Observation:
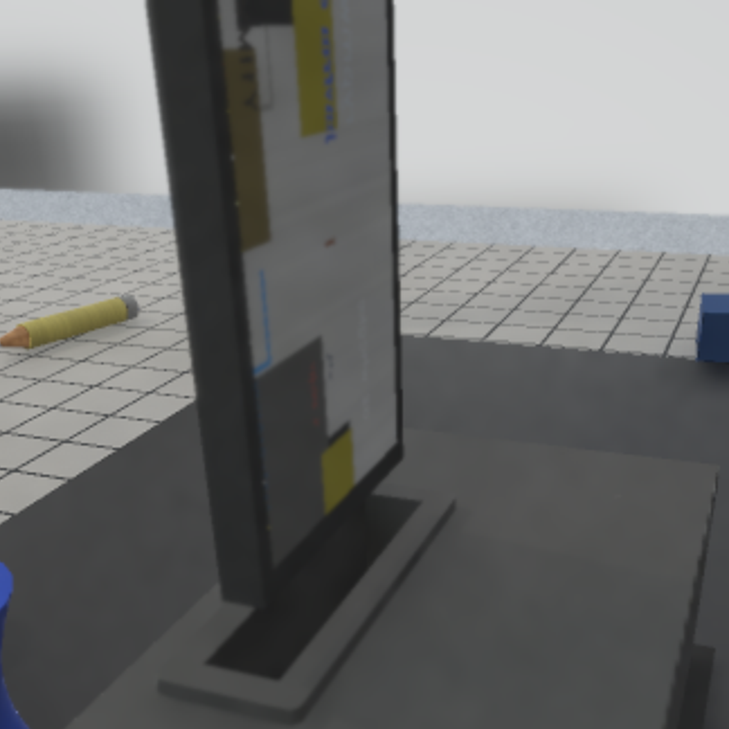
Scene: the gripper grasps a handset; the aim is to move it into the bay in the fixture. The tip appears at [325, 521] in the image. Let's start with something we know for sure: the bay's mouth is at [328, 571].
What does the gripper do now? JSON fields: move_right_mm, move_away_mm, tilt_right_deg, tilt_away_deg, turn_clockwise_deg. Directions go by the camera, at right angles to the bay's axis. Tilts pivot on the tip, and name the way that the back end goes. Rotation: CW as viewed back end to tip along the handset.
{"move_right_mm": 0.0, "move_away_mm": 0.0, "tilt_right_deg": 0, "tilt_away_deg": 0, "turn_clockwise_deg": 0}
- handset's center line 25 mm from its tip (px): [315, 380]
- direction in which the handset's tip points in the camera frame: [0.03, 0.88, 0.48]
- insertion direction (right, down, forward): [0.03, 0.88, 0.48]
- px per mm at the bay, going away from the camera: 2.8
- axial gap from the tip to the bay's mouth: 10 mm
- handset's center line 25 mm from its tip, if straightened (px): [315, 380]
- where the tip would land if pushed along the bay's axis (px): [328, 571]
